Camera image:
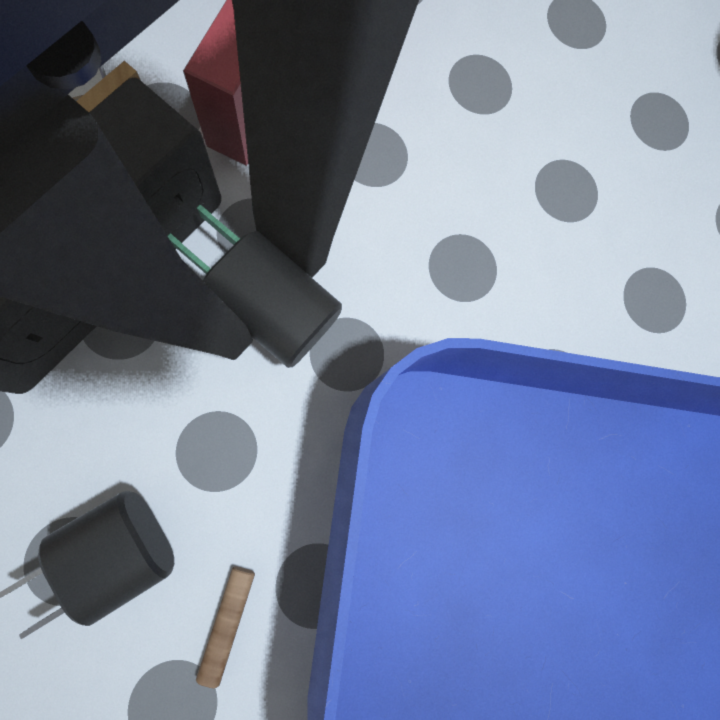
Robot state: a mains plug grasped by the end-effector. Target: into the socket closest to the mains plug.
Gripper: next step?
Shift the mains plug 2 mm down in the image and 3 mm closer to the camera. Then push it straight in.
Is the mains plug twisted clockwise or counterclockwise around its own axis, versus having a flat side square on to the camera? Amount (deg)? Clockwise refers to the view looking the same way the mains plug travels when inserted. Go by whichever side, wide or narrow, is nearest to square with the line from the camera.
10° clockwise
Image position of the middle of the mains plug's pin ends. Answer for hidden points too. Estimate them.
[185, 224]
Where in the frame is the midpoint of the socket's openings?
[164, 214]
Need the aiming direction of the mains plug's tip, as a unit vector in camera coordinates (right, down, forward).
[-0.76, -0.65, 0.01]
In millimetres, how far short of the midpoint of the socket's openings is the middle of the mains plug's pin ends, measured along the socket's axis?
5 mm
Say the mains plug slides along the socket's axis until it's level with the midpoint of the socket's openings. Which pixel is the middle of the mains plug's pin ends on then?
[172, 213]
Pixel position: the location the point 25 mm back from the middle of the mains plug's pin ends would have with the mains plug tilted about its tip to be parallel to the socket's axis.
[246, 277]
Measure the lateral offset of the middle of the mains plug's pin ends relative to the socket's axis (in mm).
4
